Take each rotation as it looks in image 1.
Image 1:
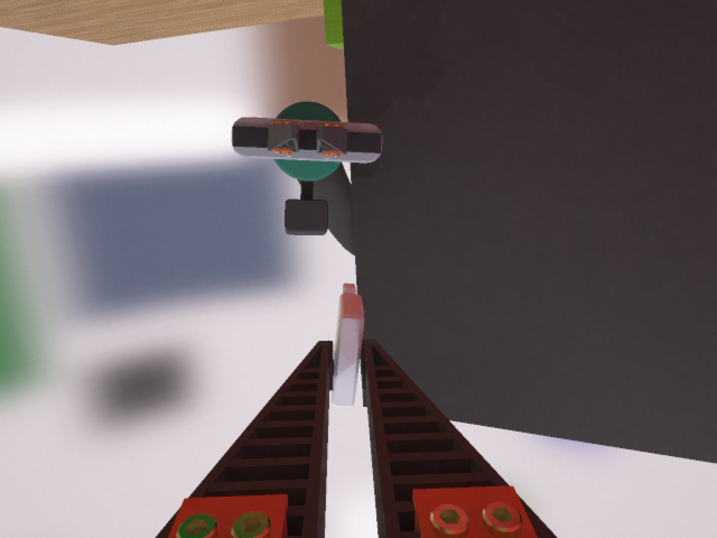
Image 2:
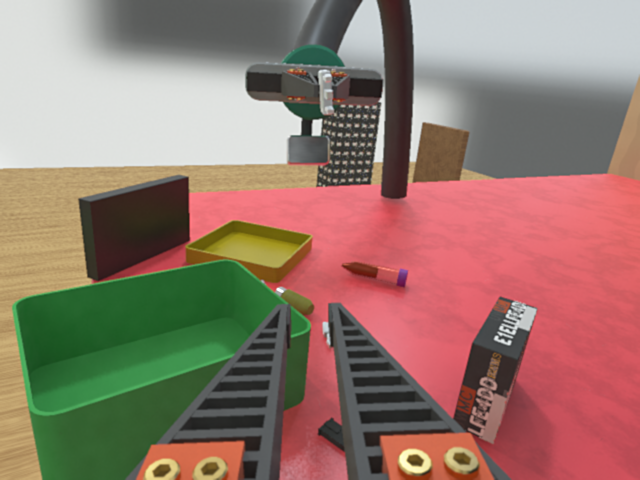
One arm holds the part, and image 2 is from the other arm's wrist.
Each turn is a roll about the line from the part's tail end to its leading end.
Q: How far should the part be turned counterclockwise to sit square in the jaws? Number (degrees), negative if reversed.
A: 7
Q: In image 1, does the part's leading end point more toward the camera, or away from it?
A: away
